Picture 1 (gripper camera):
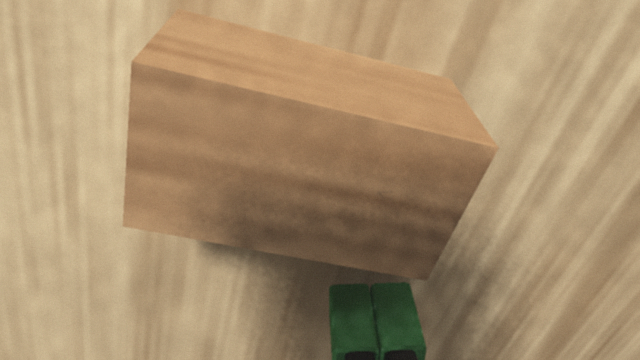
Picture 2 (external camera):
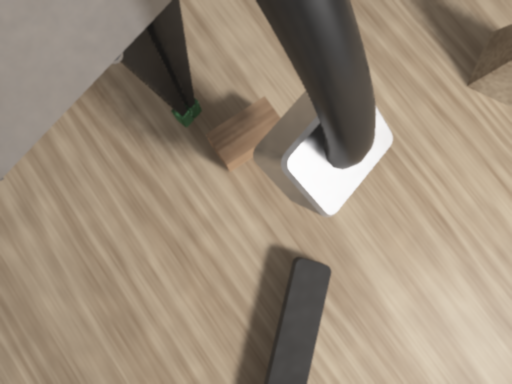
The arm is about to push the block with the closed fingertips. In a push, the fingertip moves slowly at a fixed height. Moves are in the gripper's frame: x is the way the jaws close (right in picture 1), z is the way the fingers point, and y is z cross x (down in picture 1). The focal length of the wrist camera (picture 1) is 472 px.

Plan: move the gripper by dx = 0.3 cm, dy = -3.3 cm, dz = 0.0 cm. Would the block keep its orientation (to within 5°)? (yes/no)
no

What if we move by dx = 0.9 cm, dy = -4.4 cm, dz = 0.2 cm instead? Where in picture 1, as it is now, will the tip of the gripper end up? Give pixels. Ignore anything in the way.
[445, 63]

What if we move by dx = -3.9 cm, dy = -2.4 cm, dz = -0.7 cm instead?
[109, 226]
